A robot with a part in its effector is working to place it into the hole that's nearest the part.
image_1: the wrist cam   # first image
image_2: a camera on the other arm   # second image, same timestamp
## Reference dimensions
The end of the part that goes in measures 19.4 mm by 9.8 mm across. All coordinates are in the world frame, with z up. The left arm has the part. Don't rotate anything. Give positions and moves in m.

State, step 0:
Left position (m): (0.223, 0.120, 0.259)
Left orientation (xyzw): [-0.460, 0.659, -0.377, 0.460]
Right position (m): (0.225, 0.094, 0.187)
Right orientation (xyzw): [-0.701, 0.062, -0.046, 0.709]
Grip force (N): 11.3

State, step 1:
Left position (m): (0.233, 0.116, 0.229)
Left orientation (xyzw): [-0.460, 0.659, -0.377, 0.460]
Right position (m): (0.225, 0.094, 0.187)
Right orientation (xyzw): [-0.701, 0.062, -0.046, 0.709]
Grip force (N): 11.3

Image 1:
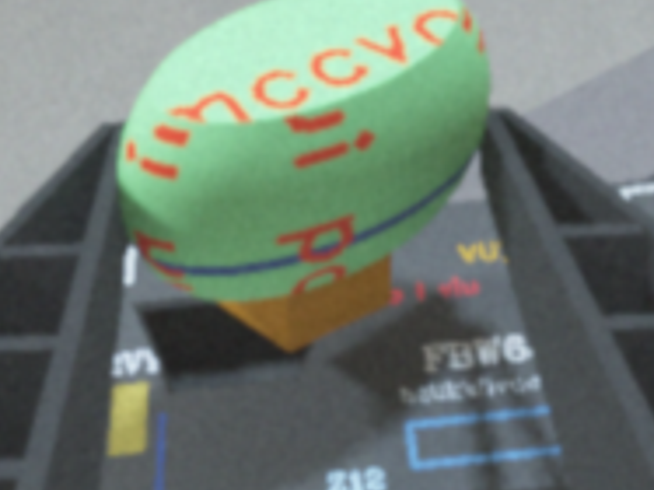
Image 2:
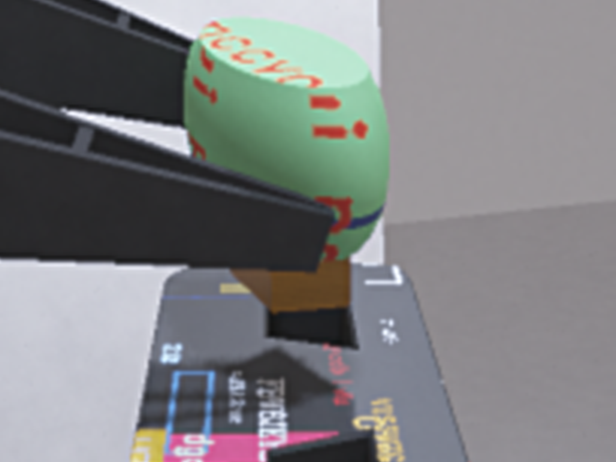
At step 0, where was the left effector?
(0.223, 0.120, 0.259)
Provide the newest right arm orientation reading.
[-0.701, 0.062, -0.046, 0.709]
